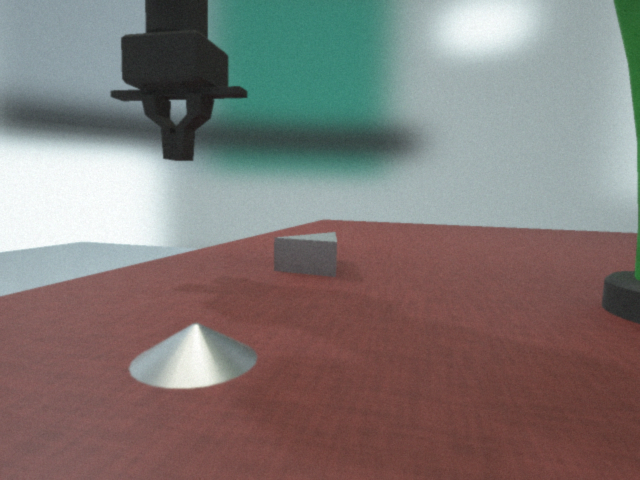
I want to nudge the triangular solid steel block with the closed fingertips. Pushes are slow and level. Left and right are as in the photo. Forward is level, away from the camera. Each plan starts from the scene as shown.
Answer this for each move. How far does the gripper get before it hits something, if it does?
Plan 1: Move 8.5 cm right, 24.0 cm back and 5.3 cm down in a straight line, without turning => All the way
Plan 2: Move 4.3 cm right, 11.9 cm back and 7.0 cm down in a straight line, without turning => All the way
